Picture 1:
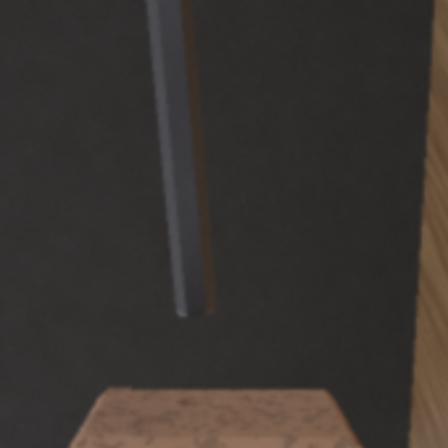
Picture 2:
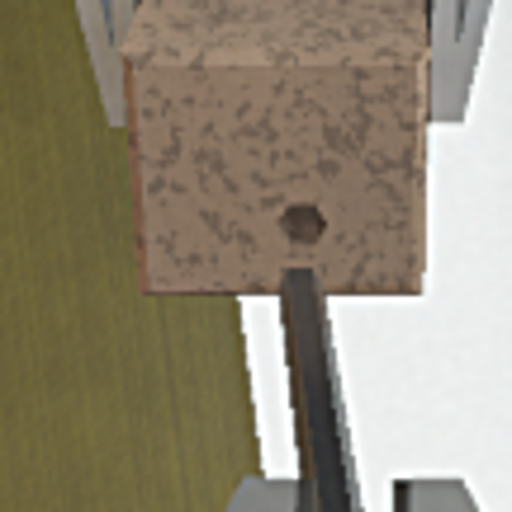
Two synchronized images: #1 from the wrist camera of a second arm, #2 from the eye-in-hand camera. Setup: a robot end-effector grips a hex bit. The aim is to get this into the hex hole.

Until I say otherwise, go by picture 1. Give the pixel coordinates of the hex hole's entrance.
(197, 402)
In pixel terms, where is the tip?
(196, 313)
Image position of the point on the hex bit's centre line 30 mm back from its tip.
(175, 74)
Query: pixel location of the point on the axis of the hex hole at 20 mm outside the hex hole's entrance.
(197, 255)
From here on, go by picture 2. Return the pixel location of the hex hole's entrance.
(301, 225)
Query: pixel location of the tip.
(300, 285)
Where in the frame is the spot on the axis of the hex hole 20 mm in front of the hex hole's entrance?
(297, 294)
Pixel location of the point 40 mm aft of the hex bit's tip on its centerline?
(326, 467)
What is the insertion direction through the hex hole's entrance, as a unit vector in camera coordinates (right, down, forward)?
[0.00, -0.49, 0.87]
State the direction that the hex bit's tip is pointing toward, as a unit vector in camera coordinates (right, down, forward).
[-0.09, -0.50, 0.86]
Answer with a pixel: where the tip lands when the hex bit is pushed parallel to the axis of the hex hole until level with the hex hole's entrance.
(303, 243)
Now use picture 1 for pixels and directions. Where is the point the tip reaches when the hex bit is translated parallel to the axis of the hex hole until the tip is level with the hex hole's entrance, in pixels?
(196, 398)
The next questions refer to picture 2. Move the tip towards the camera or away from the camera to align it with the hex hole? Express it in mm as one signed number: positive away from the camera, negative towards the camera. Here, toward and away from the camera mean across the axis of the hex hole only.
-2.5
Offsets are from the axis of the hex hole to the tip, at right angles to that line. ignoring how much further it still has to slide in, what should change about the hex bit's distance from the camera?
make it closer
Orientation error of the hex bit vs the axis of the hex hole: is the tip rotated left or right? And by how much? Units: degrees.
left, 5.3°
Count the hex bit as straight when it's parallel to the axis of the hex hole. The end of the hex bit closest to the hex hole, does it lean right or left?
It leans left.
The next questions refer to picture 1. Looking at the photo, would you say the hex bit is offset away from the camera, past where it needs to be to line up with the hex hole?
Yes
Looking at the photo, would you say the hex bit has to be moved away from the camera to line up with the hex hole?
No
